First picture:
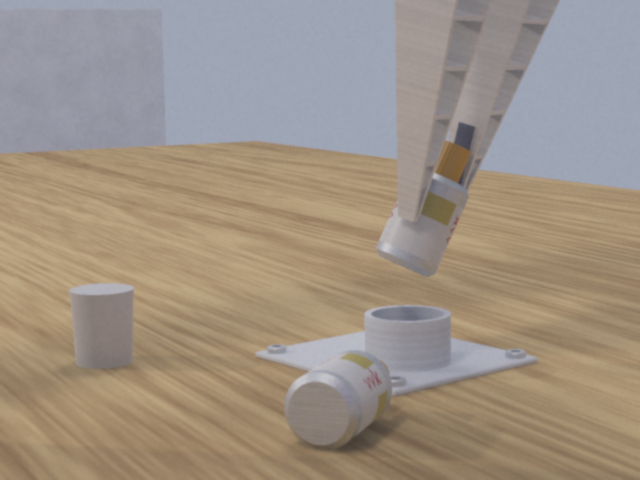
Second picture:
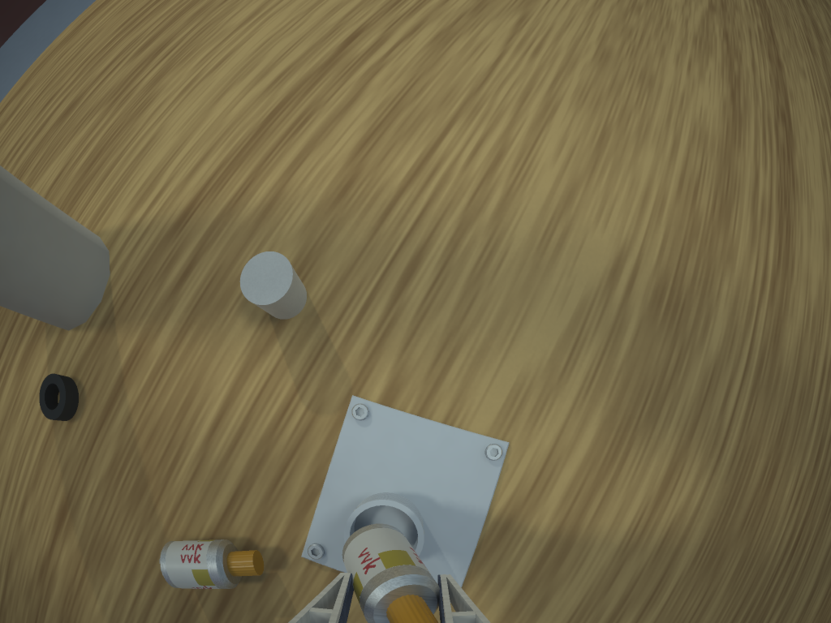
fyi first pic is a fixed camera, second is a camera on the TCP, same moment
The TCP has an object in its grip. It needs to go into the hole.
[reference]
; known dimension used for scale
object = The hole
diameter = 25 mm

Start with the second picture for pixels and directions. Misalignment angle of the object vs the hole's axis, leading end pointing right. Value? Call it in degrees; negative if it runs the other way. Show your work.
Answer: Leading end at (373, 548)
30 mm back along its center line: (403, 604)
If it were straight, that would be at (361, 580)
The difference has a component of 47.8 px right
At about 3.82 px/mm, that's 47.8 / 3.82 = 12.5 mm
Its back end leans asin(12.5 / 30) = 25° that way, so its leading end points left
Answer: -25
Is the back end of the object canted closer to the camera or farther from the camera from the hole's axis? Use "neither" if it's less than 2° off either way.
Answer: farther
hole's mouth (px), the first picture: (407, 313)
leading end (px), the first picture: (402, 266)
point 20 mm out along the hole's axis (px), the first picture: (407, 255)
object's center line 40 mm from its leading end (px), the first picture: (451, 158)
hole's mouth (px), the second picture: (383, 537)
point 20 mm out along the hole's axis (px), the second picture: (378, 553)
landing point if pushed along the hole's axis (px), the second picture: (378, 535)
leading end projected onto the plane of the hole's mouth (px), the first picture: (403, 314)
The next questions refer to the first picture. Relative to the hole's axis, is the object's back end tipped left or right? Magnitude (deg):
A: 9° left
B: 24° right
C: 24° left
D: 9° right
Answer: B
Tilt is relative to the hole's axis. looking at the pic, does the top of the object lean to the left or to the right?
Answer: right
